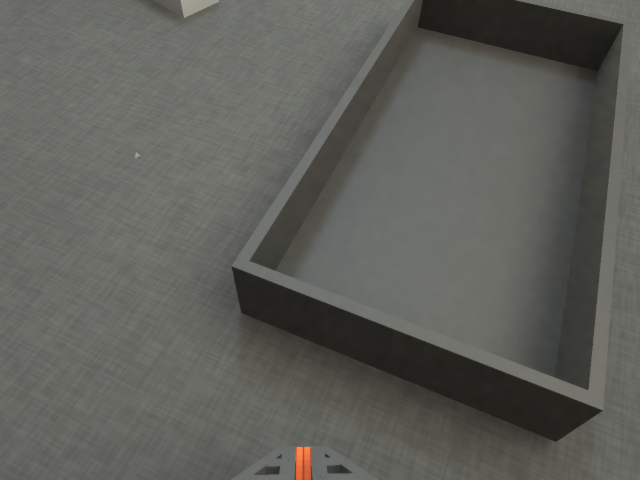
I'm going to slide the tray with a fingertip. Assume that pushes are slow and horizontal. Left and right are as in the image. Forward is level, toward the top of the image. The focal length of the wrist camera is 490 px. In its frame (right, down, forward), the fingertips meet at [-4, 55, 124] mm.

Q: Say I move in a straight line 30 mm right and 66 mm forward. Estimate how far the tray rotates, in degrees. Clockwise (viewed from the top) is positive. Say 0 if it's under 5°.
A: 0

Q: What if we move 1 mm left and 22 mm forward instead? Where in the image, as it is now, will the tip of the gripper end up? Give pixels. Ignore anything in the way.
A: [301, 373]

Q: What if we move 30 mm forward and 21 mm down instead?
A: [305, 376]

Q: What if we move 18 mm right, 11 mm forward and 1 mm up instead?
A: [372, 414]

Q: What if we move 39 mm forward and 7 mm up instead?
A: [306, 309]
